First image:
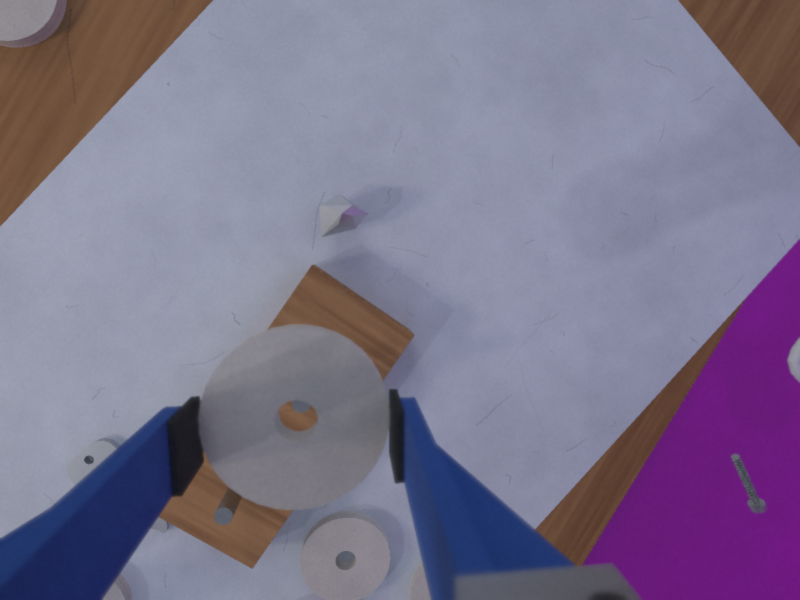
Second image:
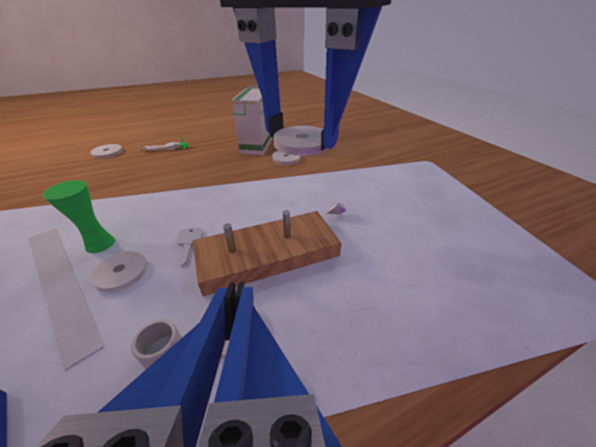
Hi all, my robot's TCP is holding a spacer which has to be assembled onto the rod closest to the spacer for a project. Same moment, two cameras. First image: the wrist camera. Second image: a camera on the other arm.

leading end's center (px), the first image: (299, 411)
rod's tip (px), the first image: (301, 403)
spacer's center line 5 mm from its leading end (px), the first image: (296, 419)
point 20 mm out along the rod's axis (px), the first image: (294, 423)
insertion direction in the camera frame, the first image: [-0.11, -0.09, 0.99]
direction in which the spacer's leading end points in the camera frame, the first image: [-0.12, -0.10, 0.99]
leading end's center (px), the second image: (302, 143)
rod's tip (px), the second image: (286, 212)
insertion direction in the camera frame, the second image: [0.00, 0.77, 0.63]
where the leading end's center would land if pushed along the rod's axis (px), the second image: (302, 205)
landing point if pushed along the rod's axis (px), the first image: (316, 359)
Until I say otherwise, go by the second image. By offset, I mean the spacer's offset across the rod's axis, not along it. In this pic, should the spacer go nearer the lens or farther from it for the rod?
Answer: Nearer
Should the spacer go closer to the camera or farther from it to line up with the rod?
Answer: Closer
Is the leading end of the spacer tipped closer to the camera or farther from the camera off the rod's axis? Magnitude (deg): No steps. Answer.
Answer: farther, 0.4 degrees
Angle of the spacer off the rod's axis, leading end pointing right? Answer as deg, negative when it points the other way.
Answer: 0.1
